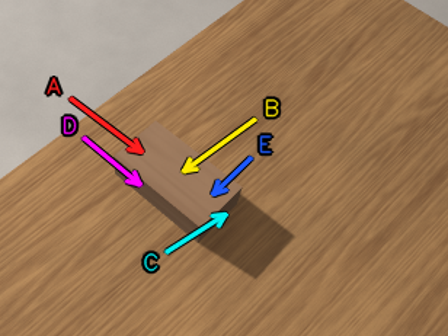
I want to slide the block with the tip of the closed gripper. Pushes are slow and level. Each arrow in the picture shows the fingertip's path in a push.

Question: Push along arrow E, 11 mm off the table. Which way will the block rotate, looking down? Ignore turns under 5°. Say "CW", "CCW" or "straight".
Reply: CW
